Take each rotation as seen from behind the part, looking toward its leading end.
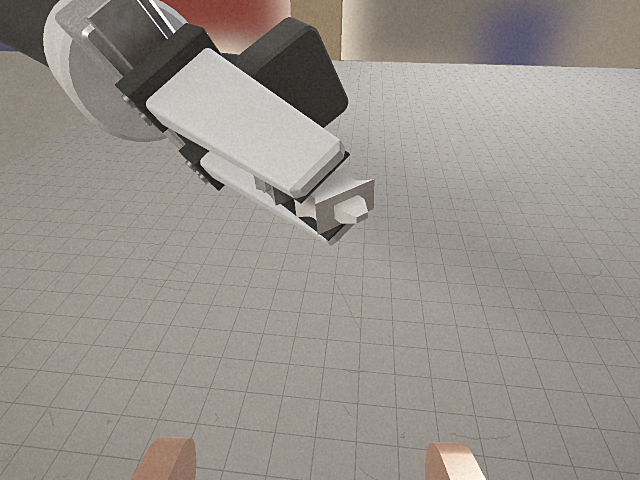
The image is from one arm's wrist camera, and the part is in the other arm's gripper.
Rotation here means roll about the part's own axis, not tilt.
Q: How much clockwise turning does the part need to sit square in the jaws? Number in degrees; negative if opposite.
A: +26
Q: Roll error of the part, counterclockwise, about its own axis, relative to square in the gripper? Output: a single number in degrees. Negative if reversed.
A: +26
